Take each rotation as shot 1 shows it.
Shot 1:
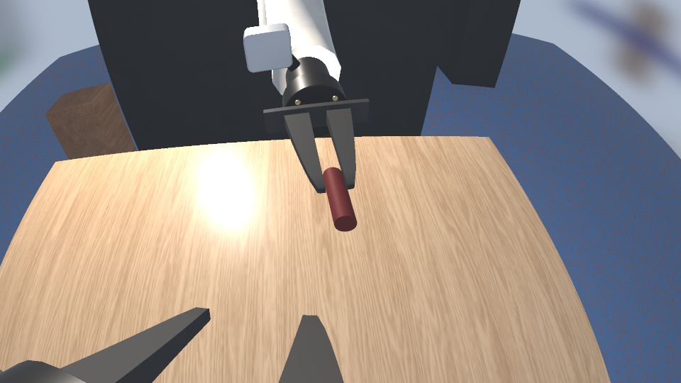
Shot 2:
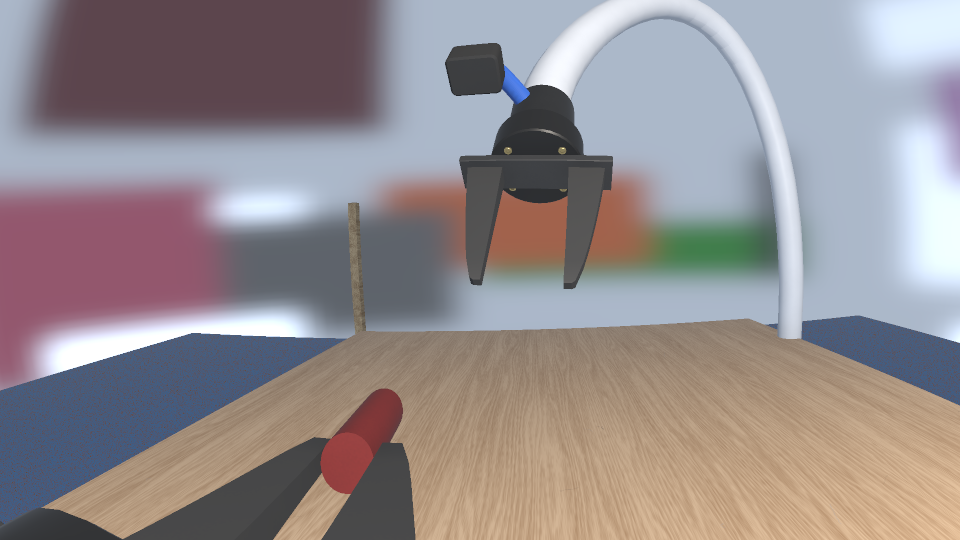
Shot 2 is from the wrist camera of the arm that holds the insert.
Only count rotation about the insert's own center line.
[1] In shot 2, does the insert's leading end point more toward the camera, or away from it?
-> Away
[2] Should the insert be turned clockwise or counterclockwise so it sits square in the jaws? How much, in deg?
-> 21 degrees clockwise
